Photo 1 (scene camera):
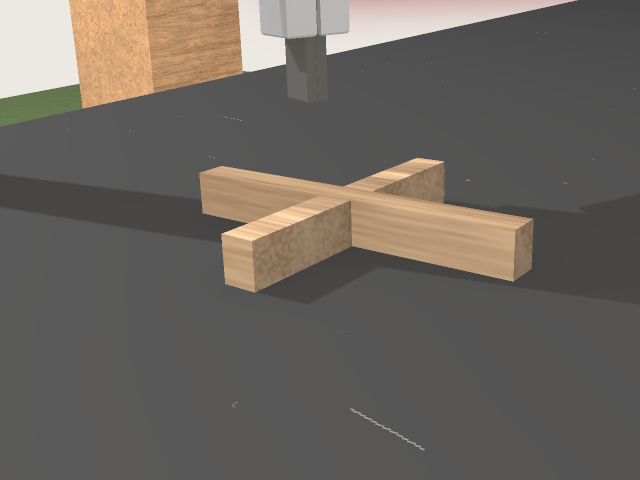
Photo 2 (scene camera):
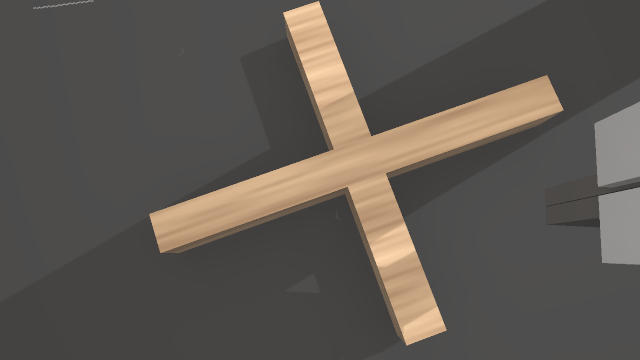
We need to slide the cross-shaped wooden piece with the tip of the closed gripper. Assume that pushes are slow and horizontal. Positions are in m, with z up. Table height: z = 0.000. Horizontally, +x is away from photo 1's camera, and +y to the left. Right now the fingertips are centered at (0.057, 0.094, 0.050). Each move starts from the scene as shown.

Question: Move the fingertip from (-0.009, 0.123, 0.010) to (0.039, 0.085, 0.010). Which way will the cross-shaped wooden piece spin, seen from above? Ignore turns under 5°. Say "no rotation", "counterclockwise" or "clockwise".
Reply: clockwise

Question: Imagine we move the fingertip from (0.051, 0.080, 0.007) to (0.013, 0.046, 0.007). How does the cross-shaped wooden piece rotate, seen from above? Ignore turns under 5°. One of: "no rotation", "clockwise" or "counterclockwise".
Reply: clockwise

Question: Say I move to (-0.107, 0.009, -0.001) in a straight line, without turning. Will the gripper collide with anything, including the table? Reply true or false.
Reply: true
